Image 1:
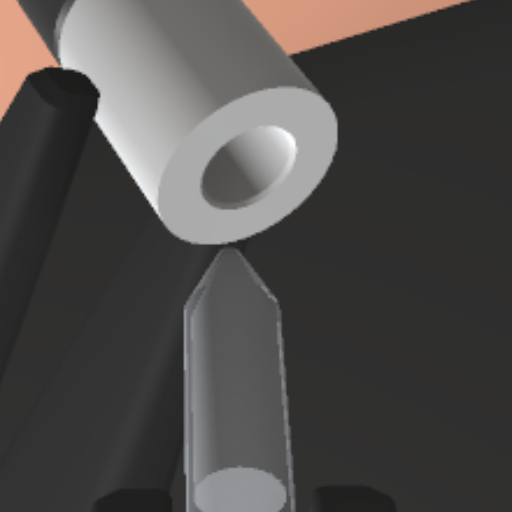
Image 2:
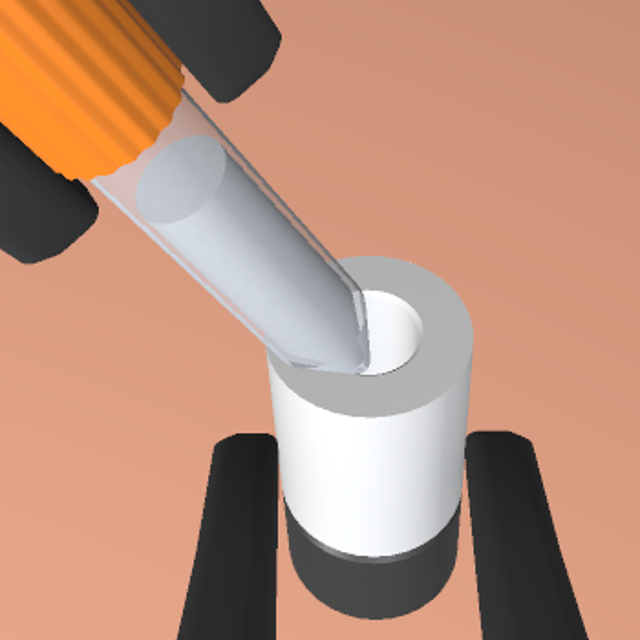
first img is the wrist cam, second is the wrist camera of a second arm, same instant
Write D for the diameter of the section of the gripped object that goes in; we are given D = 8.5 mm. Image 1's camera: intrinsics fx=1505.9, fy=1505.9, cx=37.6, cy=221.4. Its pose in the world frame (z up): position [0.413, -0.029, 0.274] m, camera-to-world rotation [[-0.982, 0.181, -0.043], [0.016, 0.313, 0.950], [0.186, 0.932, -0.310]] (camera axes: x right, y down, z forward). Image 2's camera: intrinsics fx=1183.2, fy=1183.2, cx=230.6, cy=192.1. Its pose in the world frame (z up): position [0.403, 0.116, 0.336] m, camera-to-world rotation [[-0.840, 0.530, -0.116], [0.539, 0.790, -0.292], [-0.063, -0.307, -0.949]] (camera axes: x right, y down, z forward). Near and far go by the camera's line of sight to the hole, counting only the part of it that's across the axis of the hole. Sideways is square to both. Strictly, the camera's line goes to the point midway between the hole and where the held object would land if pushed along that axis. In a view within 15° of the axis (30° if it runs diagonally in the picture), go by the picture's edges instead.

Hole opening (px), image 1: (248, 168)
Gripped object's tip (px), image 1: (229, 255)
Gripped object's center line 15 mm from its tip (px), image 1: (234, 375)
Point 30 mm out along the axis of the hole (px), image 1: (426, 407)
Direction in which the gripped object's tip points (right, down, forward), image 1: [0.06, -0.66, 0.75]
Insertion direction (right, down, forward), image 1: [-0.38, -0.65, 0.66]
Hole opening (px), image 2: (368, 331)
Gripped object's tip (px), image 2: (358, 362)
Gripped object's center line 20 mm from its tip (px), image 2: (238, 238)
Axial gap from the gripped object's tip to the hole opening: 4.4 mm
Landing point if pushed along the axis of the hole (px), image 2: (359, 394)
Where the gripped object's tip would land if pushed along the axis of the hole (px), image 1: (207, 224)

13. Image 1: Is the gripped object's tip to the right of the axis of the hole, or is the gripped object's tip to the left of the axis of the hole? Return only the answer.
Left

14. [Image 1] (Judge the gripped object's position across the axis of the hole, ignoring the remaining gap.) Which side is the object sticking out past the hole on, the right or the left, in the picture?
left

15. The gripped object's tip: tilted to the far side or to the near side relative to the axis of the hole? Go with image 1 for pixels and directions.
Far side

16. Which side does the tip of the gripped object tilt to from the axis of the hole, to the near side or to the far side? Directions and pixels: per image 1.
Far side

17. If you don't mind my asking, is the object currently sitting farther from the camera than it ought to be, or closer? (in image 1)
farther

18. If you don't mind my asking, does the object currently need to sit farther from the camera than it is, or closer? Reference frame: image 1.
closer

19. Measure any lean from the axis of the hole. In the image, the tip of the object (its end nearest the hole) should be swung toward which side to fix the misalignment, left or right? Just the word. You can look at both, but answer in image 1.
left

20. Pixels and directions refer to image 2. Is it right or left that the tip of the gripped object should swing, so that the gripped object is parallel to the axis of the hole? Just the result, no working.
Left
